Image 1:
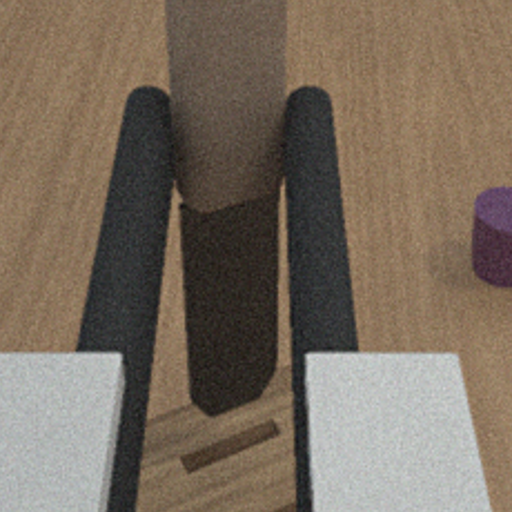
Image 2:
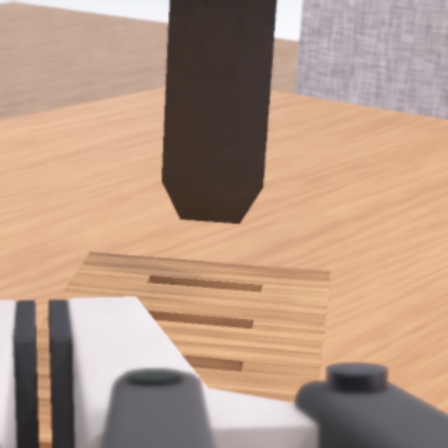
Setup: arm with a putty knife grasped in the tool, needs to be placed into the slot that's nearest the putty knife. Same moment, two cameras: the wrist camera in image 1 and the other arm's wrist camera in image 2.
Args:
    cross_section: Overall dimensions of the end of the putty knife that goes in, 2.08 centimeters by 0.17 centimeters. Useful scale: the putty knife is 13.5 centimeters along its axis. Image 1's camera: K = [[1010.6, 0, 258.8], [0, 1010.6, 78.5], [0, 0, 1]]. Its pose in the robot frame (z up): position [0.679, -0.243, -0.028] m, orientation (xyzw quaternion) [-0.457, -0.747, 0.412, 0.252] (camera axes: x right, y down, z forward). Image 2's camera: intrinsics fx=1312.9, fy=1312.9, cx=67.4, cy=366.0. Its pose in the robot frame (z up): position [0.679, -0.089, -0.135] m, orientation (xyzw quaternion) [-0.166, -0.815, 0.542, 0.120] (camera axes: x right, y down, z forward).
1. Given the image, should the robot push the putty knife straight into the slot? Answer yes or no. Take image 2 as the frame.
Yes. It's lined up and straight, so guide it straight in.
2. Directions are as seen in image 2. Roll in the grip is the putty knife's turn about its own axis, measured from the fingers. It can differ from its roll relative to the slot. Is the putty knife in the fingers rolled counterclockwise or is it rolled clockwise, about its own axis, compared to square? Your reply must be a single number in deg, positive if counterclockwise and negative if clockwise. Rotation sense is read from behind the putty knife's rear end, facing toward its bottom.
27.0
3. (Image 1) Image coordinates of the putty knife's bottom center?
(234, 407)
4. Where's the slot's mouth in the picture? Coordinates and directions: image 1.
(231, 445)
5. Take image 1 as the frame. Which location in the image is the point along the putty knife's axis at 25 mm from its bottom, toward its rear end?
(232, 327)
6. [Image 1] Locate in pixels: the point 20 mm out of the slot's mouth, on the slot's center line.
(230, 386)
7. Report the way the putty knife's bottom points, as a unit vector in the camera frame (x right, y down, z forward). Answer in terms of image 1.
[0.00, 0.85, 0.53]
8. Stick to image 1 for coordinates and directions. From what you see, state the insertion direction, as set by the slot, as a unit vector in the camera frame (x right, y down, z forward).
[0.00, 0.85, 0.53]
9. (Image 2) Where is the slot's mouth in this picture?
(204, 283)
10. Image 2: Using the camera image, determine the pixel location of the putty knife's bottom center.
(210, 221)
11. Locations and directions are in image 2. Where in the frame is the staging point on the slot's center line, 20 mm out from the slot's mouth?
(209, 191)
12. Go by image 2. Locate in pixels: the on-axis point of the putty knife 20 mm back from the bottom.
(215, 125)
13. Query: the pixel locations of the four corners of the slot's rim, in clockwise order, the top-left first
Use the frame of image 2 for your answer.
(149, 275), (262, 284), (260, 292), (146, 282)
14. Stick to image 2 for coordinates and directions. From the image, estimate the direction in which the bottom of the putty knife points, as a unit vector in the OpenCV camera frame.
[-0.02, 0.92, 0.38]
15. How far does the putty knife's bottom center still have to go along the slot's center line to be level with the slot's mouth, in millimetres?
14.0 mm
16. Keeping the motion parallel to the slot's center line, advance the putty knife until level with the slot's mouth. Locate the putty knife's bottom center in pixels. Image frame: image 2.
(206, 285)
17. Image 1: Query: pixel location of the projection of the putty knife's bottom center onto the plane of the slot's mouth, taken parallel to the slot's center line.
(235, 447)
